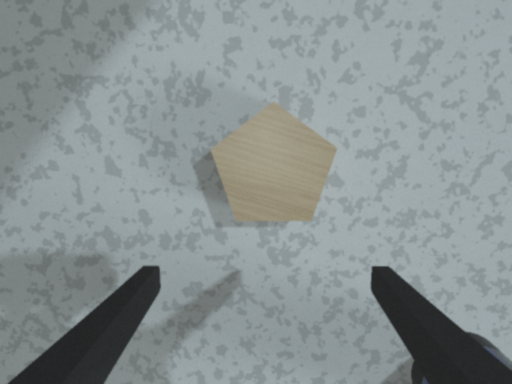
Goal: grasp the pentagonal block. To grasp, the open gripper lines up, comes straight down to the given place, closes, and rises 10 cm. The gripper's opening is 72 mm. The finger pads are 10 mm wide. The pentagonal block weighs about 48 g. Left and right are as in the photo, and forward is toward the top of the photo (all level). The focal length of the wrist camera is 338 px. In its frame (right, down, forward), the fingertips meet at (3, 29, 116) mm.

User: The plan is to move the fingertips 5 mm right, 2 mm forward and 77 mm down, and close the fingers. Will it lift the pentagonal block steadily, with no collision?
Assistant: Yes.
